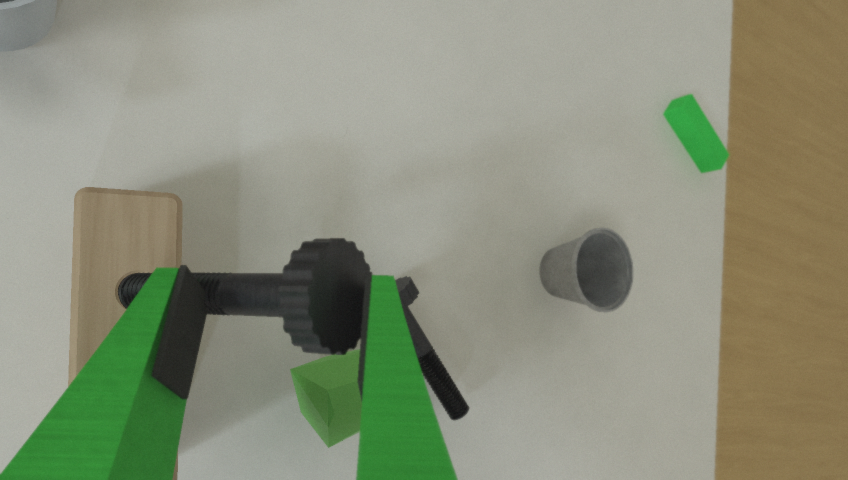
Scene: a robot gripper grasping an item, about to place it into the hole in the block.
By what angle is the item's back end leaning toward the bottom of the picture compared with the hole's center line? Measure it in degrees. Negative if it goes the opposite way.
1
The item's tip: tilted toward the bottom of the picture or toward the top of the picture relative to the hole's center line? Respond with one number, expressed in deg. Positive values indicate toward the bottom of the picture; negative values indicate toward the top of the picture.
-1
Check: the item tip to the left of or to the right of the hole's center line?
Left
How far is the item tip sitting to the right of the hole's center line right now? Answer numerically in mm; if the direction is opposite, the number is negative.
-2
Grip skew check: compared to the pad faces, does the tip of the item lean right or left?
Left
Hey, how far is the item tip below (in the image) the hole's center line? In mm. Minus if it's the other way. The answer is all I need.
0
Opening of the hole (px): (139, 291)
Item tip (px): (135, 291)
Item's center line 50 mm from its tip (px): (291, 295)
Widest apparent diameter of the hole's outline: 42 px
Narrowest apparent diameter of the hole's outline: 37 px
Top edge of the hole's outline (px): (139, 272)
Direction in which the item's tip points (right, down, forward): [-0.90, 0.02, 0.43]
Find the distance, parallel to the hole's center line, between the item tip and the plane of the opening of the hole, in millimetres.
Hard to tell when looking along the axis: about 0 to 16 mm. A side view would help.
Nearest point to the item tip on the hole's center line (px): (142, 290)
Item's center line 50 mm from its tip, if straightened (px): (151, 290)
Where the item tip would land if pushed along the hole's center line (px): (132, 292)
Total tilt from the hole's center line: 34°
